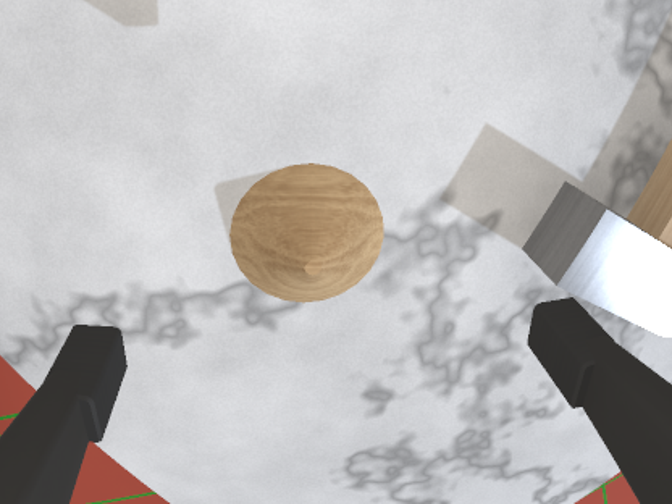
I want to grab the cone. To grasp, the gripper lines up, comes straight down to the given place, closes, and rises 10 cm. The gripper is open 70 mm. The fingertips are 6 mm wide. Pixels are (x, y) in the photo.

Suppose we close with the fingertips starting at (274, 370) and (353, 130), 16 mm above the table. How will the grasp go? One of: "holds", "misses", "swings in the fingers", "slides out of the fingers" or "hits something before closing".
slides out of the fingers
